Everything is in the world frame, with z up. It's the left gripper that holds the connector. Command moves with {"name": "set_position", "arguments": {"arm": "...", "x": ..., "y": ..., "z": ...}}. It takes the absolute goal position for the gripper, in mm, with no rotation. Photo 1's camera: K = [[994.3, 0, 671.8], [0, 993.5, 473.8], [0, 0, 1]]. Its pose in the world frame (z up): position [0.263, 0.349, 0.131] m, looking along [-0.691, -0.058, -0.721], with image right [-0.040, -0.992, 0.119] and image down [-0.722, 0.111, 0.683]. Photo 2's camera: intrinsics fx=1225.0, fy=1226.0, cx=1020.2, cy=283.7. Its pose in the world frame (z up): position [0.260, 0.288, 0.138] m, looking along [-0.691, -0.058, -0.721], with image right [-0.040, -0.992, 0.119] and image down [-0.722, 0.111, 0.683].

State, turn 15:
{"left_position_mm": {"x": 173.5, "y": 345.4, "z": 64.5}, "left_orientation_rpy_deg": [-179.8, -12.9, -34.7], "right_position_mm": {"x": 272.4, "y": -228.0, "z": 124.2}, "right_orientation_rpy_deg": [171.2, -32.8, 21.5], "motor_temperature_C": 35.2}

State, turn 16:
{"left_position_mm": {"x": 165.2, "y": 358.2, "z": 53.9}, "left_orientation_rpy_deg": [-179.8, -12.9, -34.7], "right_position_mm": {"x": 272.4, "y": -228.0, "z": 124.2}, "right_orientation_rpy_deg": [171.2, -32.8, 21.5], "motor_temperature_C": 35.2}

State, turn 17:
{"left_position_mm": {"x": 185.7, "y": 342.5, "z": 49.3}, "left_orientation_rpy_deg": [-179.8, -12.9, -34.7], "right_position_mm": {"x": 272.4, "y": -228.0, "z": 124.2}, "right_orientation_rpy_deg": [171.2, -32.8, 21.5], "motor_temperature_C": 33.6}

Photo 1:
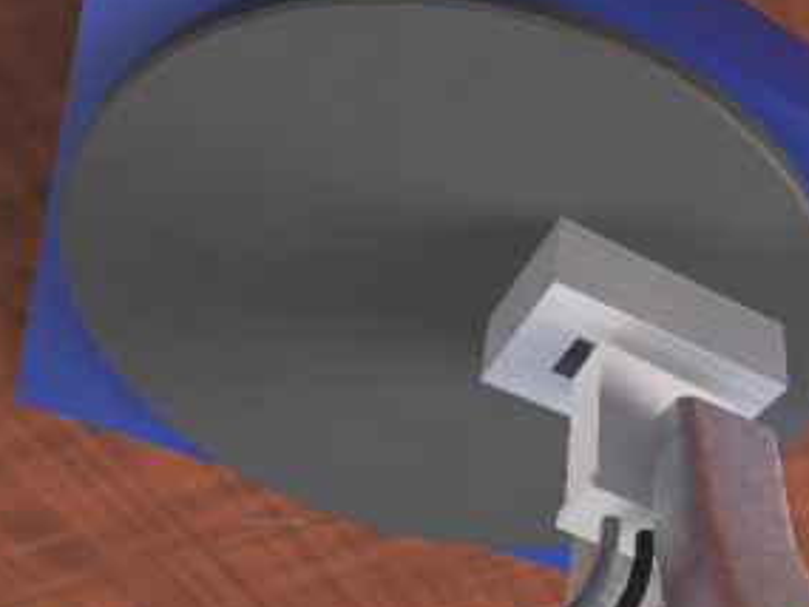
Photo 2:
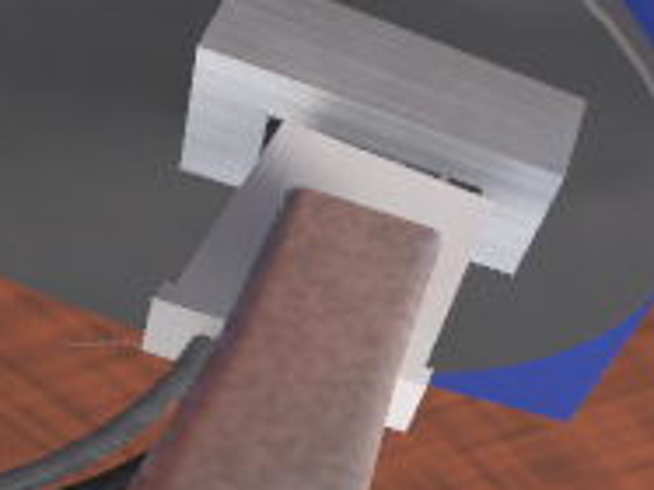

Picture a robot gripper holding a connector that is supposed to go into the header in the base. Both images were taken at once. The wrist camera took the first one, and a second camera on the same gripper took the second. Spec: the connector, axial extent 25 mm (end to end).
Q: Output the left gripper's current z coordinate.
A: 49.3 mm

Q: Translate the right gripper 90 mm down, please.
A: {"name": "set_position", "arguments": {"arm": "right", "x": 272.4, "y": -228.0, "z": 34.2}}

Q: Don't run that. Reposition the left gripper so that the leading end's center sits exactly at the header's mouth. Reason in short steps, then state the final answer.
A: Now at {"x": 185.7, "y": 342.5, "z": 49.3}
Move by {"x": -1.1, "y": 2.5, "z": -3.4}
x: 185.7 - 1.1 = 184.6
y: 342.5 + 2.5 = 345.0
z: 49.3 - 3.4 = 45.9
=> {"name": "set_position", "arguments": {"arm": "left", "x": 184.6, "y": 345.0, "z": 45.9}}
